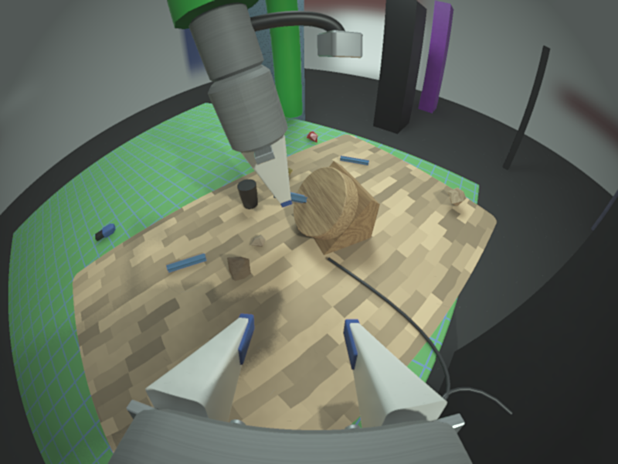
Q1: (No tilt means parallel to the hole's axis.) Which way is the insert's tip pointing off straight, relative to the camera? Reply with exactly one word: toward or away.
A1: away
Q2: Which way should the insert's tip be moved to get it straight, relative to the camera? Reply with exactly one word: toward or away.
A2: toward
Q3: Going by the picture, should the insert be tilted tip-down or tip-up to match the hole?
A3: tip-down
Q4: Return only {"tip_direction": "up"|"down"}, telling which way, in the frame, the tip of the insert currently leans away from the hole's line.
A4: {"tip_direction": "up"}
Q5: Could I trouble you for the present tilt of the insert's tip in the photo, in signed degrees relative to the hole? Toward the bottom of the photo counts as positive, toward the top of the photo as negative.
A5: -6°
